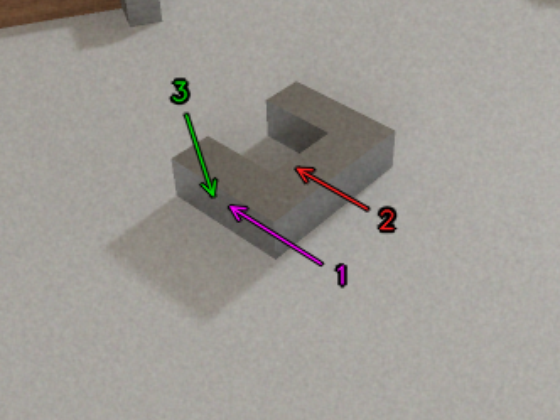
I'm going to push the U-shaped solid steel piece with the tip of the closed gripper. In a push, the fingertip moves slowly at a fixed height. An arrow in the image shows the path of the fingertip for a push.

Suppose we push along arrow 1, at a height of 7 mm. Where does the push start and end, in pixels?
From (321, 263) to (231, 207)

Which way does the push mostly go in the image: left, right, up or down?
left

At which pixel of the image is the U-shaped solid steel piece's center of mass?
(294, 167)

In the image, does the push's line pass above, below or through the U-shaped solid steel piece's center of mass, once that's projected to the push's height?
Below it

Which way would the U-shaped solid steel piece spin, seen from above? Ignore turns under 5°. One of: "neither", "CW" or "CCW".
CW
